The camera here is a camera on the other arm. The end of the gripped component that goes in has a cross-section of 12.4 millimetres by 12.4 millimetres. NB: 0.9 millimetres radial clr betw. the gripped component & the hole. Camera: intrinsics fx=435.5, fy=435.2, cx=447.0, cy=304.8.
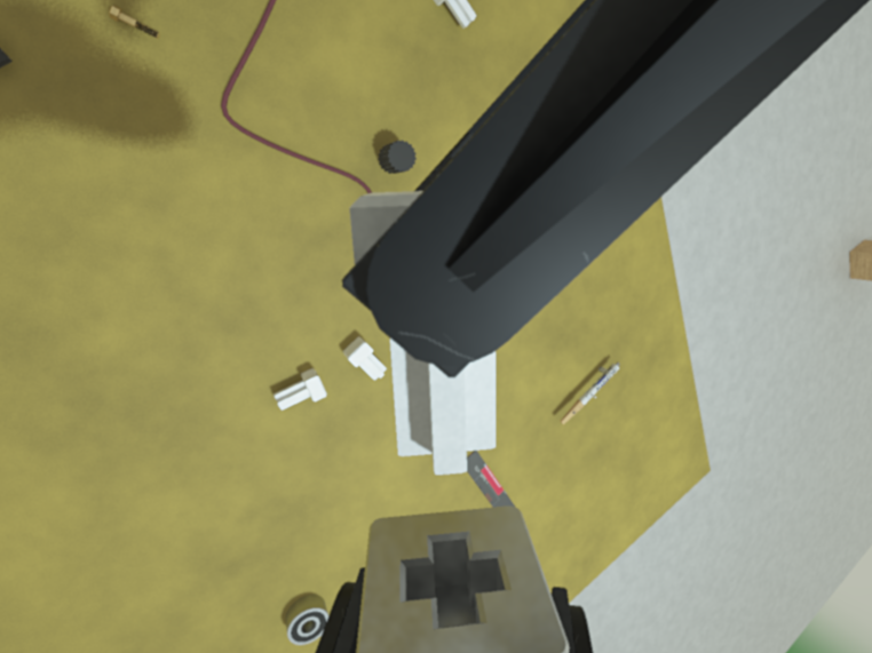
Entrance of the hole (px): [453, 574]
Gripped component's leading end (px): [446, 446]
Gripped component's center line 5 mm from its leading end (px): [444, 412]
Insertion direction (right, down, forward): [0.03, 0.96, 0.27]
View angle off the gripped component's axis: 56 deg
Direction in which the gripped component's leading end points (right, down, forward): [0.03, 0.96, 0.27]
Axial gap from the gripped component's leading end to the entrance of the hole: 21.6 mm
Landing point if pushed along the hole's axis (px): [450, 576]
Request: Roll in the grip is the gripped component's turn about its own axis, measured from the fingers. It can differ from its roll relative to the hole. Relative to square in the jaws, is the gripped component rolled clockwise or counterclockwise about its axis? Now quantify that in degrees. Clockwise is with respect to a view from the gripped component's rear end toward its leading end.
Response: 0 deg
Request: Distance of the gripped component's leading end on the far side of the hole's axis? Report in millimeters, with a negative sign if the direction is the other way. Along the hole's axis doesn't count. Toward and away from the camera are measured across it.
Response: -0.4
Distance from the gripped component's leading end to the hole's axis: 0.6 mm
